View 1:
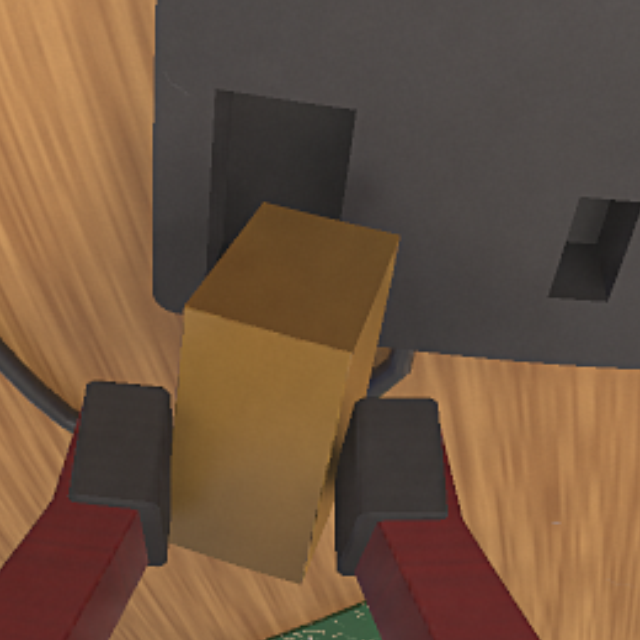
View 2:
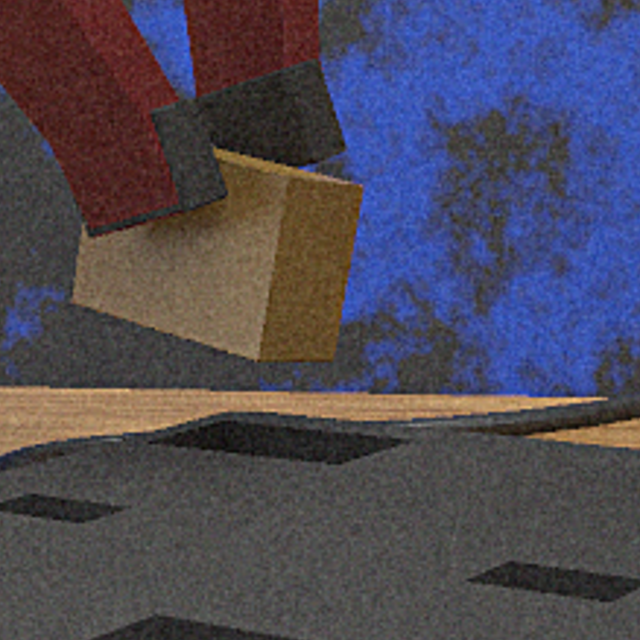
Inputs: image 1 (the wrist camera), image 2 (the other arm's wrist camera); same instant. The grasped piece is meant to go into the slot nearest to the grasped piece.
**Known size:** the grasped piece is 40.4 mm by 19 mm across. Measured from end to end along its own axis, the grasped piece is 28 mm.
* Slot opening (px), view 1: (274, 212)
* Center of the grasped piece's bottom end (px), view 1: (310, 337)
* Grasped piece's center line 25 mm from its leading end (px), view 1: (255, 444)
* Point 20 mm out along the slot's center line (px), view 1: (251, 298)
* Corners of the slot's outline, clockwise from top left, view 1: (215, 88), (356, 109), (325, 317), (205, 297)
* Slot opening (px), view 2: (277, 441)
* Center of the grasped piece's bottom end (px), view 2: (201, 332)
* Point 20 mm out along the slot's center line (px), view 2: (268, 322)
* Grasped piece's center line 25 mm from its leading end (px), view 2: (226, 177)
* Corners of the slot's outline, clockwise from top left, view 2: (142, 442), (223, 420), (414, 440), (338, 465)
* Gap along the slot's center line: 19.2 mm
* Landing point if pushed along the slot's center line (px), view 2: (212, 448)
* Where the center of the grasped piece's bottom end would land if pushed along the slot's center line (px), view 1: (326, 253)
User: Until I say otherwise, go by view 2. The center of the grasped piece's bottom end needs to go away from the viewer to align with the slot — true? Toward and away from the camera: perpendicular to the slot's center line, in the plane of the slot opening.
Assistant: Yes
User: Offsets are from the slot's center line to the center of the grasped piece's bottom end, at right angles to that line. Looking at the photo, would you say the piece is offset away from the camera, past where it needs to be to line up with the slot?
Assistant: No
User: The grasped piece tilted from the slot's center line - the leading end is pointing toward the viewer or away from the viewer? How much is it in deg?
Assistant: 0 deg
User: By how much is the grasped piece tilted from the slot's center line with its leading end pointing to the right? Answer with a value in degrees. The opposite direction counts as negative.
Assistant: -14
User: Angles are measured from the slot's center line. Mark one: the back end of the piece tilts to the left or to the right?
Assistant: right
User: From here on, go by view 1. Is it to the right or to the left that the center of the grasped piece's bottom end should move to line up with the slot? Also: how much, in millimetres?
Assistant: Left, 9.3 mm
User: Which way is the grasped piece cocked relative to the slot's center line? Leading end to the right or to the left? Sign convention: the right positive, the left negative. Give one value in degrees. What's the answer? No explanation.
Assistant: 10
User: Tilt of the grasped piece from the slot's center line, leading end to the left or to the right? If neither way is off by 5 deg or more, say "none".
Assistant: Right
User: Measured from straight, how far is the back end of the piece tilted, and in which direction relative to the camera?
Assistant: 10°, toward the camera
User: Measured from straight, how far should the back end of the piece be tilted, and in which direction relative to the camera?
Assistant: 10°, away from the camera
